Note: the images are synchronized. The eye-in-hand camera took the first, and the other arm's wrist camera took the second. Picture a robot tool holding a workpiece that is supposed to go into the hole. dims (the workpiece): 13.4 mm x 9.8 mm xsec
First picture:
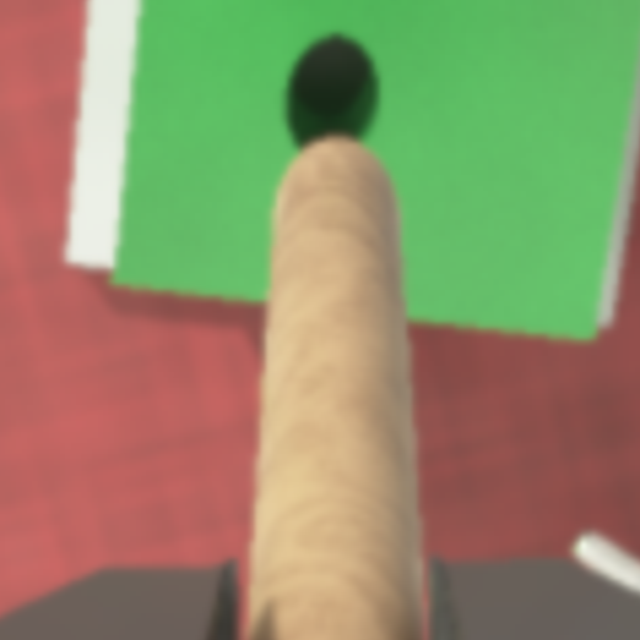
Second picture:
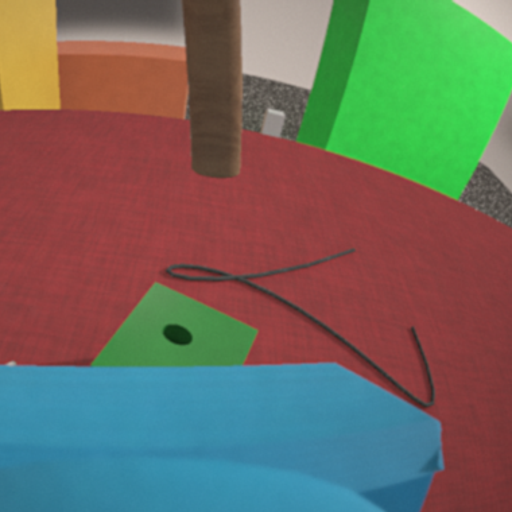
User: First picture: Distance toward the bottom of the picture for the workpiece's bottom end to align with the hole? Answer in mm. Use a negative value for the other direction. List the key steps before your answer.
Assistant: Leading end at (337, 220), hole at (332, 100)
Gap along the axis ≈ 76.4 mm
Pushed straight in, it lands at (332, 93)
Its miss has a component of 7.0 px toward the top of the picture
Scale that way ≈ 9.61 px/mm
Offset = 7.0 / 9.61 = 0.7 mm
=> 0.7
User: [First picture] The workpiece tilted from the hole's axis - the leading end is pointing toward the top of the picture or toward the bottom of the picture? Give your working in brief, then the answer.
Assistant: Leading end at (337, 220)
50 mm back along its center line: (337, 507)
If it were straight, that would be at (343, 371)
The difference has a component of 139.2 px toward the bottom of the picture
At about 16.35 px/mm, that's 139.2 / 16.35 = 8.5 mm
Its tail end leans asin(8.5 / 50) = 10° that way, so its leading end points toward the top of the picture
=> up
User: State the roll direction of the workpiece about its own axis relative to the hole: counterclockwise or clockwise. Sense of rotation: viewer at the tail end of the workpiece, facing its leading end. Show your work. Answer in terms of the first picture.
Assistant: Across its leading end, its midline runs from (282, 222) to (392, 219)
Matched to the hole, that would run from (282, 214) to (392, 227)
So it's rolled about 8° counterclockwise
=> counterclockwise
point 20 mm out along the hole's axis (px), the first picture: (333, 127)
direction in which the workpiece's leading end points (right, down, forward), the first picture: [0.03, -0.49, 0.87]
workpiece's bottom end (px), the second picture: (215, 171)
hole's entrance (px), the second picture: (177, 334)
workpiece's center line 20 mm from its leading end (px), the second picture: (215, 101)
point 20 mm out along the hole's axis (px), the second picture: (184, 303)
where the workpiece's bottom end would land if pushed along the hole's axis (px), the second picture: (179, 335)
